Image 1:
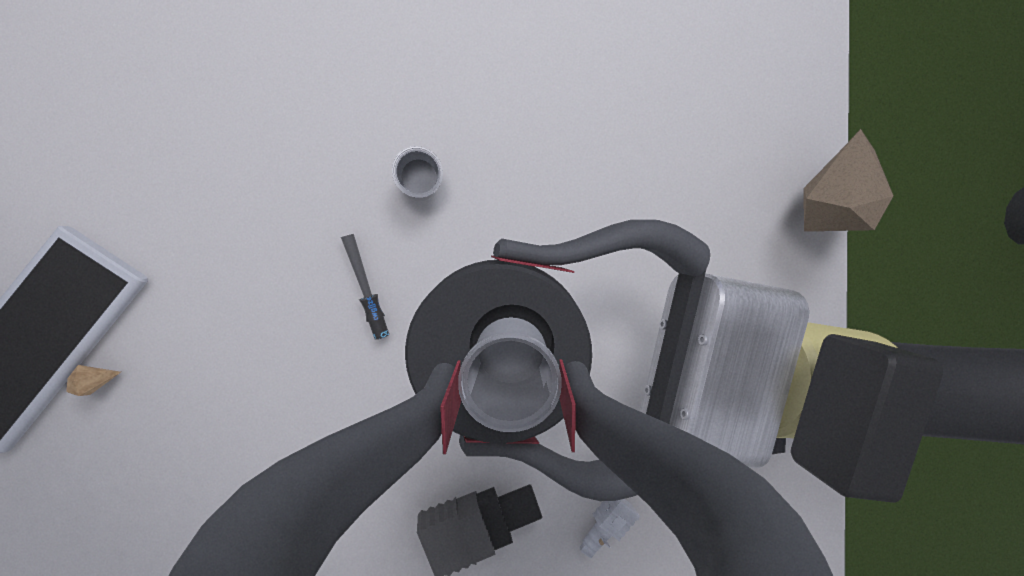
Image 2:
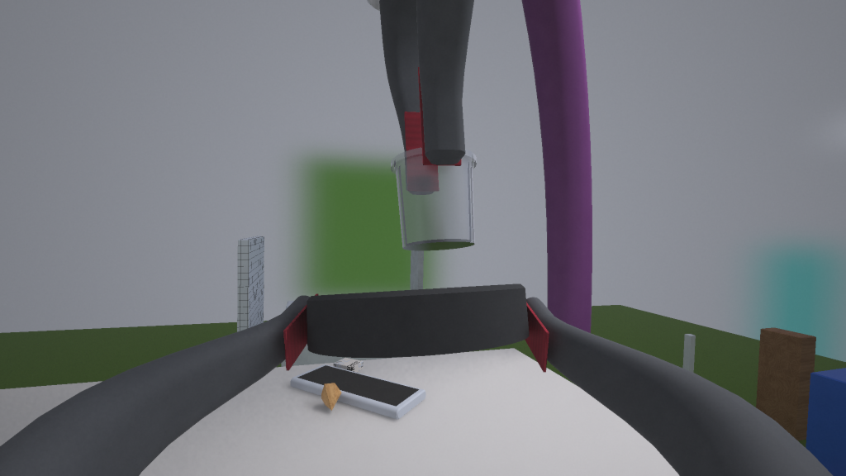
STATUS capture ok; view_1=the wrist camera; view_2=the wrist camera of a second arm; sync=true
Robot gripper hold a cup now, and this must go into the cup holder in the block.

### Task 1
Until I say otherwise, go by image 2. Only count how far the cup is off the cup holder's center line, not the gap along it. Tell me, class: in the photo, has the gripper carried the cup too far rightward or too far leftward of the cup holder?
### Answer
It has carried it too far rightward.
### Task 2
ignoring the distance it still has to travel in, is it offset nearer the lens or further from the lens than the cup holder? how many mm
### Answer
further from the lens, 0.7 mm
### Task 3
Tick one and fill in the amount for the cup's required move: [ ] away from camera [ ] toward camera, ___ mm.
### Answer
Toward camera, 0.7 mm
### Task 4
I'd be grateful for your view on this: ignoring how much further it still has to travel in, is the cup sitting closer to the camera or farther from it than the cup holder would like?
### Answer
farther
